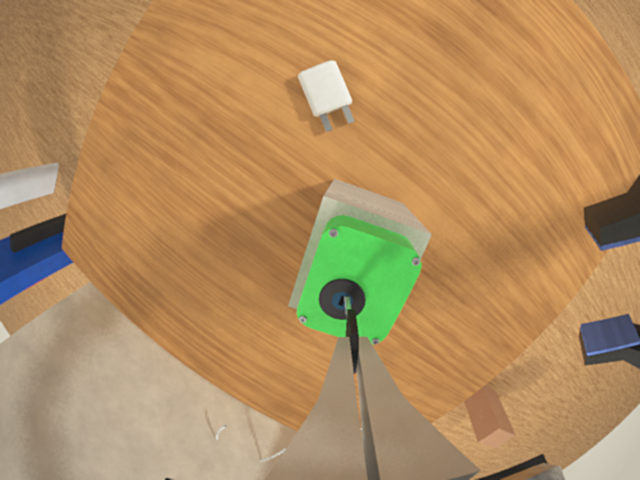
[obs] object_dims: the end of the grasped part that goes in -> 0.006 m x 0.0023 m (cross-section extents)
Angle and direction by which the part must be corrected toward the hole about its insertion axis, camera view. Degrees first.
18° clockwise
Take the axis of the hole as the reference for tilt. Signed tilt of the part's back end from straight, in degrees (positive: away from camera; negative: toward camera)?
+6°
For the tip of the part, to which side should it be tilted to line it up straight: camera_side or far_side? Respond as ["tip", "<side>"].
["tip", "far_side"]
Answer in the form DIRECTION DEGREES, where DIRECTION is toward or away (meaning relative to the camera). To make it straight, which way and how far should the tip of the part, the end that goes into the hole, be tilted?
away 6
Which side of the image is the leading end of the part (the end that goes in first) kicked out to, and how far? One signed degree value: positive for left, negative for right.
6°
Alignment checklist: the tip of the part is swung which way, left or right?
left
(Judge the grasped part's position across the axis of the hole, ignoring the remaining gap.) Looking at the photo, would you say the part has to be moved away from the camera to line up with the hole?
Yes
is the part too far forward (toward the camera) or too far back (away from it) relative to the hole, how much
too far forward, 2 mm
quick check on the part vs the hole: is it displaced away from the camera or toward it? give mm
toward the camera, 2 mm
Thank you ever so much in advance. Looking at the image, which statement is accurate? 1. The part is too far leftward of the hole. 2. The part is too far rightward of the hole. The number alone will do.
2
